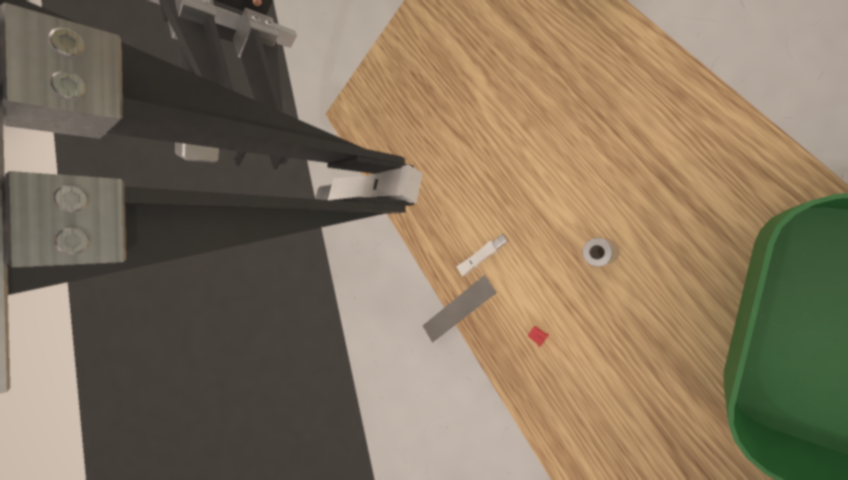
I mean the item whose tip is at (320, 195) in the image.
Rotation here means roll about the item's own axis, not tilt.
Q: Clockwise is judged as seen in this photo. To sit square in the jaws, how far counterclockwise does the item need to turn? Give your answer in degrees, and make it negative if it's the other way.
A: 17

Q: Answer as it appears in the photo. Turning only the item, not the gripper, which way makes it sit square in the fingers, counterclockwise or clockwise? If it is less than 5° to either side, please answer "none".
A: Counterclockwise
